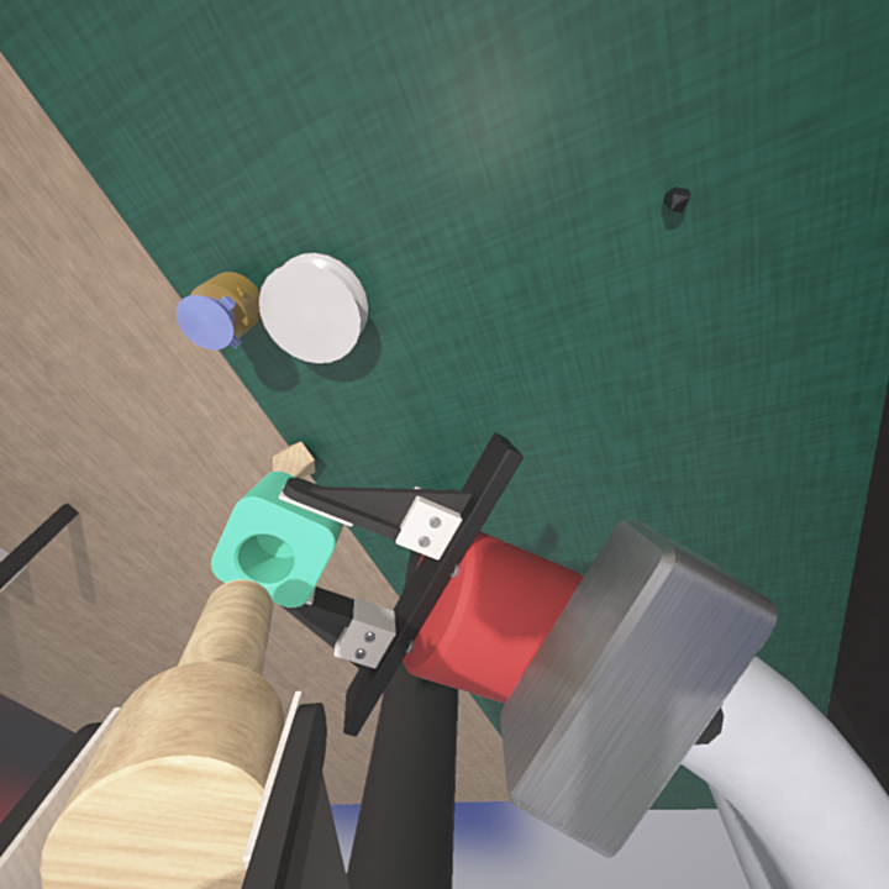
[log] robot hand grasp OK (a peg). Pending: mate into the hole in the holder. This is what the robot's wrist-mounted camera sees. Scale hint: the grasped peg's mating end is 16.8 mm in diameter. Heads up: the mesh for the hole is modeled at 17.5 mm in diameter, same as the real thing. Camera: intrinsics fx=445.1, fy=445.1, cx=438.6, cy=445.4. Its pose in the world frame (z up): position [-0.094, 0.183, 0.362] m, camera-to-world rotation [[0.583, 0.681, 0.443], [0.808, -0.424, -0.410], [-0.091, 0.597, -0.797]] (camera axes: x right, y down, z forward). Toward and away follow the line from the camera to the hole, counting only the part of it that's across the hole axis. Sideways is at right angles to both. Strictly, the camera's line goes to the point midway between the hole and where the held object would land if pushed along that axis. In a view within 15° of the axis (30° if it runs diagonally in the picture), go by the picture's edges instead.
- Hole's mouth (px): (265, 560)
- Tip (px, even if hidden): (241, 605)
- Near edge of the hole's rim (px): (278, 539)
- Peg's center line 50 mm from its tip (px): (195, 754)
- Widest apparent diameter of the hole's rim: 57 px
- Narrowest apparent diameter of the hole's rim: 49 px
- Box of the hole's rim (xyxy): [236, 535, 293, 585]
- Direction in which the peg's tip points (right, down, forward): [-0.27, -0.16, 0.95]
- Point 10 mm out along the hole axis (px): (253, 578)
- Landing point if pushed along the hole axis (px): (265, 566)
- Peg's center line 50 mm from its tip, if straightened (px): (123, 790)
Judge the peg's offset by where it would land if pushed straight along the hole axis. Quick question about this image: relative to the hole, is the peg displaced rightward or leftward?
It's displaced rightward.
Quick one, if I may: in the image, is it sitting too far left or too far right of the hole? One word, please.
right
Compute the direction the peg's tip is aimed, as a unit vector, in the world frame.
[0.16, -0.54, -0.83]
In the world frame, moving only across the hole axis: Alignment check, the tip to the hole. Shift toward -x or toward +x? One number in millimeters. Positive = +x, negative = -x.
-2
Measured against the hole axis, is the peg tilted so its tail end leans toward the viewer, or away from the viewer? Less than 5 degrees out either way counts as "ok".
Toward
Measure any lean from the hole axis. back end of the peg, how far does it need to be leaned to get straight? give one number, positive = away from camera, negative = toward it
+12.8°
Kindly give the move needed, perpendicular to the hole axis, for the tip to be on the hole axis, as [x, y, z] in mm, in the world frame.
[-1.6, 1.1, -0.8]
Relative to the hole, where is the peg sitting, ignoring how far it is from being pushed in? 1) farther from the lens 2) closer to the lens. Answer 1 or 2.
1
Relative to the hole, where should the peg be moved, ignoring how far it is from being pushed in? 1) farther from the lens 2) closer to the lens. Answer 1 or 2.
2
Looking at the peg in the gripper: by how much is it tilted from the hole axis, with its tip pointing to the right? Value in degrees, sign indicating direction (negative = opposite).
-7.7
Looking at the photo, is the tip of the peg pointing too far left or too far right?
It's pointing too far left.
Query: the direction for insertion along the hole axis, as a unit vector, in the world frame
[0.22, -0.31, -0.92]
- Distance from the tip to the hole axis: 2 mm
